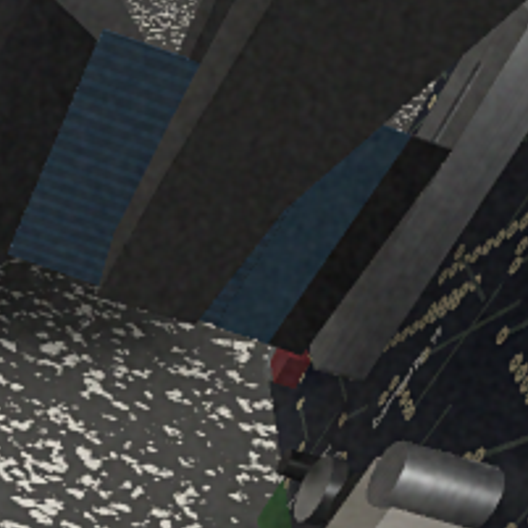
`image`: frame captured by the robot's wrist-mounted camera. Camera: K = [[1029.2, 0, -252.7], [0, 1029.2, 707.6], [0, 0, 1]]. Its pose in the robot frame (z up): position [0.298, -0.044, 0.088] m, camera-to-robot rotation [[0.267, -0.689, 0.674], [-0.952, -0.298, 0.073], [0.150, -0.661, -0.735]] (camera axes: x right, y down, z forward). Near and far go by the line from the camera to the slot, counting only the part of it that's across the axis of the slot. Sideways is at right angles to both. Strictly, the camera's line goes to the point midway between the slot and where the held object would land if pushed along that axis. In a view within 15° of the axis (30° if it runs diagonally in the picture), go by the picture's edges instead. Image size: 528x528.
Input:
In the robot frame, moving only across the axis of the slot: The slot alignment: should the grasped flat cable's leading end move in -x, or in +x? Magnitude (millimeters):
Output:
+x, 5.1 mm
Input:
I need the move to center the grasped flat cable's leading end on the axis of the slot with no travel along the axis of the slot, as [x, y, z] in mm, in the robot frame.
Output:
[5.1, 0.0, 5.0]
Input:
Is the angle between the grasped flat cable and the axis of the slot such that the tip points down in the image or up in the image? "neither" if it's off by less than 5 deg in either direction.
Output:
neither
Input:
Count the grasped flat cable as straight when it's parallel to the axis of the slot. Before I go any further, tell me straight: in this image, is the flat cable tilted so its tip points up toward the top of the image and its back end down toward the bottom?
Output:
No
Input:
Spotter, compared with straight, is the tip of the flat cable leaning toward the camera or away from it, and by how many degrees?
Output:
Away from the camera, 2°
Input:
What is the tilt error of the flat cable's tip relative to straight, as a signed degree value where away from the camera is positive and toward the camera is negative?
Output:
+2°
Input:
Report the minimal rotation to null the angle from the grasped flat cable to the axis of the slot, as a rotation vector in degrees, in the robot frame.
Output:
[-4, 0, -1]
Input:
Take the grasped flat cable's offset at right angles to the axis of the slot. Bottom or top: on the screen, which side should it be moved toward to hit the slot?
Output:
top
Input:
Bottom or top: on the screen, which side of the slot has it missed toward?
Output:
bottom
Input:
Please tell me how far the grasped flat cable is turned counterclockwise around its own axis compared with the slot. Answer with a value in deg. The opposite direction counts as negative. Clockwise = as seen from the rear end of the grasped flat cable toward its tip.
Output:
-5
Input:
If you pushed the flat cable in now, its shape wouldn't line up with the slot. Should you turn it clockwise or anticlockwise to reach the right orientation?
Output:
Turn it anticlockwise.
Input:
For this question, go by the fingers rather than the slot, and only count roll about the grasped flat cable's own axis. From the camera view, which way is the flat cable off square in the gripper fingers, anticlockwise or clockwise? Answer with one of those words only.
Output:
anticlockwise
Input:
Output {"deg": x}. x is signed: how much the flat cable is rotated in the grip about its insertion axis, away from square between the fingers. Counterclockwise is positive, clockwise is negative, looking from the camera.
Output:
{"deg": 24}
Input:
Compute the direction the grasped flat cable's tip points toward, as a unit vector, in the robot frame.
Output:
[0.02, -1.00, -0.07]
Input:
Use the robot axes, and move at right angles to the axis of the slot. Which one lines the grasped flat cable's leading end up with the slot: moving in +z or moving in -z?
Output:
+z
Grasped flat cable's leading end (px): (370, 260)
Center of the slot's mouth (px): (401, 195)
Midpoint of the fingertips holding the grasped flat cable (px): (170, 219)
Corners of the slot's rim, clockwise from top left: (477, 63), (481, 67), (336, 307), (335, 301)
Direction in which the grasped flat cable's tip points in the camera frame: [0.94, 0.33, -0.01]
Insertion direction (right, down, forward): [0.95, 0.30, -0.07]
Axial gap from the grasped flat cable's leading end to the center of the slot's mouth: 0.9 mm
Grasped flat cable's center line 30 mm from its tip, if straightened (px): (82, 183)
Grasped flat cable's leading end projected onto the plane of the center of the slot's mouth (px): (379, 263)
